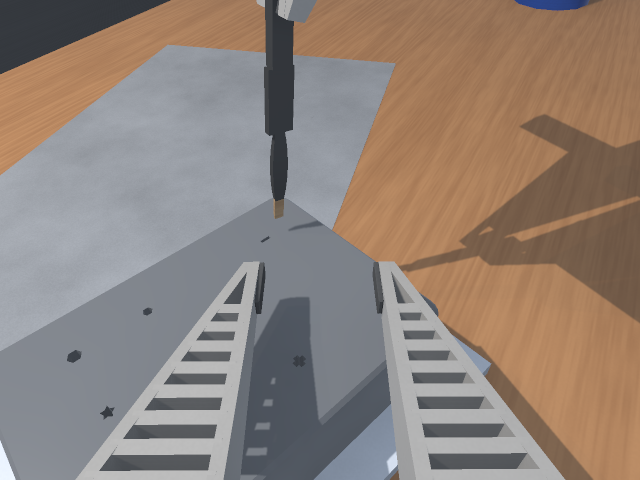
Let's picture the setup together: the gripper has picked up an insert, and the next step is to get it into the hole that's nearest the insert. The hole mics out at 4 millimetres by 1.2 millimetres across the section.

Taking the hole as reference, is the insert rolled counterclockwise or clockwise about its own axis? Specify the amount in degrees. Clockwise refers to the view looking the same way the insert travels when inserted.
Hard to tell from this view: probably between 36° clockwise and 1° clockwise. A closer look or another angle would help.

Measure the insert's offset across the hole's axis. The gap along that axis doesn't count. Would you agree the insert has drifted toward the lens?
No

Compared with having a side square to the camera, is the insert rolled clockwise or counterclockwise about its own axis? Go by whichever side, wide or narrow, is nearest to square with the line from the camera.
Counterclockwise

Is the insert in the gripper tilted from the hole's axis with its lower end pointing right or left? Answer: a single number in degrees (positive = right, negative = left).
-6

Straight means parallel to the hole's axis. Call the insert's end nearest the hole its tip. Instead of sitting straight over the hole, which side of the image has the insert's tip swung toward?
Left

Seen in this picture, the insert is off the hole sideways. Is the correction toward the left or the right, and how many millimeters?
Toward the left, 6 mm

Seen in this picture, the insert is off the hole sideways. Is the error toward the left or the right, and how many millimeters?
Toward the right, 6 mm

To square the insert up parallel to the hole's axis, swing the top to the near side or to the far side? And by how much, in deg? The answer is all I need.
Near side, 1°

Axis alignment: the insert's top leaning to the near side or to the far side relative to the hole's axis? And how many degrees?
Far side, 1°
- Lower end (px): (278, 217)
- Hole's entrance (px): (265, 239)
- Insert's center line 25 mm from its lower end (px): (278, 160)
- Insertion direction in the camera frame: [0.04, 0.72, 0.70]
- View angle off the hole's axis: 47°
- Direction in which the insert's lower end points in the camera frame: [-0.06, 0.74, 0.67]
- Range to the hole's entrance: 17.6 cm
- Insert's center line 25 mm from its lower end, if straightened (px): (271, 161)
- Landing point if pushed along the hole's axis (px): (280, 230)
